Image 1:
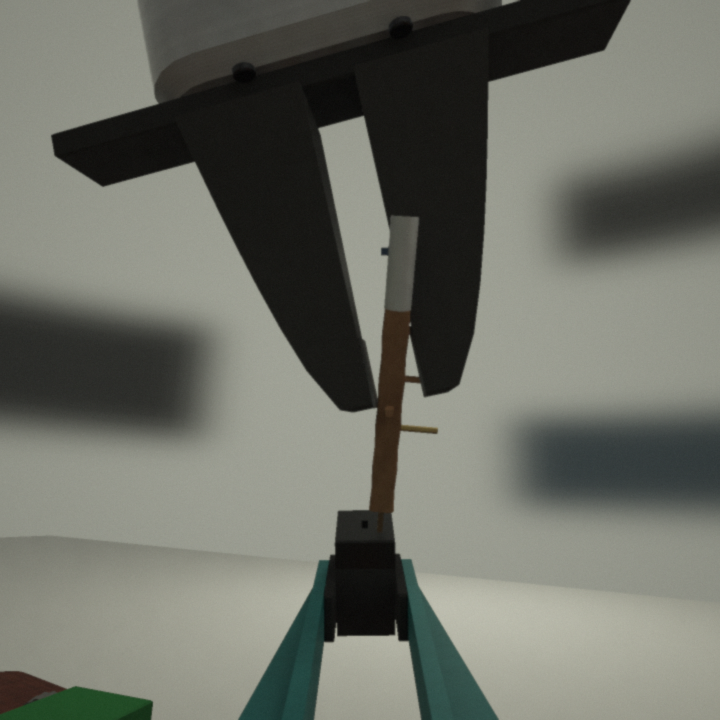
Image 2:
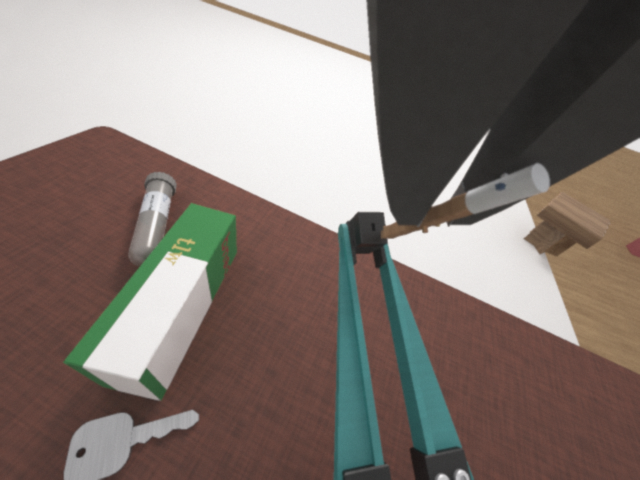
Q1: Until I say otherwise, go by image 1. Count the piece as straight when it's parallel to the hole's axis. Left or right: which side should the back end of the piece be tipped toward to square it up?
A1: Left

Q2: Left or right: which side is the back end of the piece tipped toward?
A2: Right

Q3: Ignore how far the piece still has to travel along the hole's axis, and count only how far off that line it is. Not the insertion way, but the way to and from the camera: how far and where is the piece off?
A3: 4 mm too close to the camera

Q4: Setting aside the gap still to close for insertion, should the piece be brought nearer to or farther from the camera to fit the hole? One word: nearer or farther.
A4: farther

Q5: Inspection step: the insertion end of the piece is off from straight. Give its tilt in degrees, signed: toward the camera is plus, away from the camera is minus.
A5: -6°

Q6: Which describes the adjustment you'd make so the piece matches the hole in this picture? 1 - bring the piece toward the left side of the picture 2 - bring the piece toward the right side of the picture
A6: 1
